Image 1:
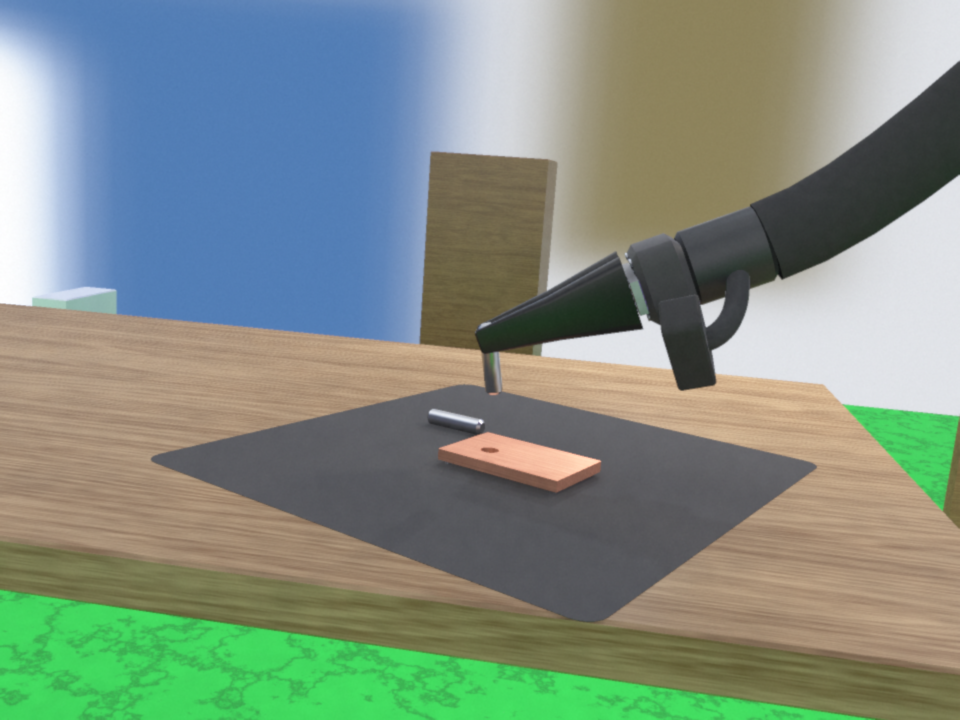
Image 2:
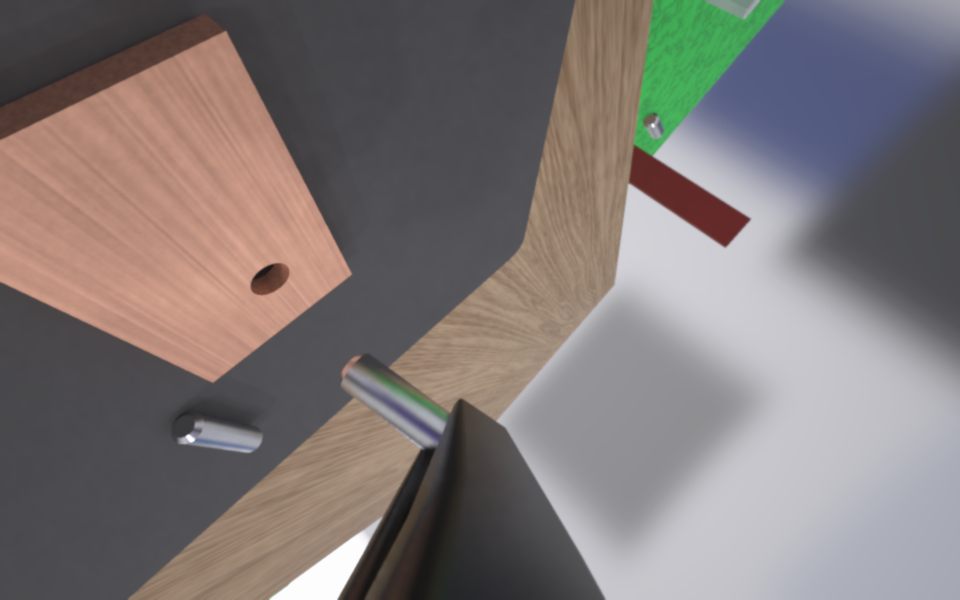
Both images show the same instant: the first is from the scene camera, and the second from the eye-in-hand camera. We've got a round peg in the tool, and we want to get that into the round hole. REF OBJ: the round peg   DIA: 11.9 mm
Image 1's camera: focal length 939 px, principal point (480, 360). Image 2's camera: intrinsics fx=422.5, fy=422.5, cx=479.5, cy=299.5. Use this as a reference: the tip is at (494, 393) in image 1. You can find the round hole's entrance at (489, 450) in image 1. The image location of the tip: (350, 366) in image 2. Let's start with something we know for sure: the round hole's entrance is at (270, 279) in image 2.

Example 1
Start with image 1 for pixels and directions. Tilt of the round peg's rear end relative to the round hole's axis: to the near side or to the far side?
near side

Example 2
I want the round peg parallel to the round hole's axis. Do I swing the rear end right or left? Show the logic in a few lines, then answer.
Tip at (494, 393)
30 mm back along its center line: (489, 350)
If it were straight, that would be at (497, 349)
The difference has a component of 7.6 px left
At about 1.51 px/mm, that's 7.6 / 1.51 = 5.0 mm
Its rear end leans asin(5.0 / 30) = 10° that way, so its tip points right
Final answer: right
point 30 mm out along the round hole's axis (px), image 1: (493, 407)
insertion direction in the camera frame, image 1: [-0.07, 0.98, 0.19]
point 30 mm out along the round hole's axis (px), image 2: (329, 343)
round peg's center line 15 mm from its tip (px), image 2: (392, 397)
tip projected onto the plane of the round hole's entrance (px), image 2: (269, 279)
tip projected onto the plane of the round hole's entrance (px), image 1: (490, 450)

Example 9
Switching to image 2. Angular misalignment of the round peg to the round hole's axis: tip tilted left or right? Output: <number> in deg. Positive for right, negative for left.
-10

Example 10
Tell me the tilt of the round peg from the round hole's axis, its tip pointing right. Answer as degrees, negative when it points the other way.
-10
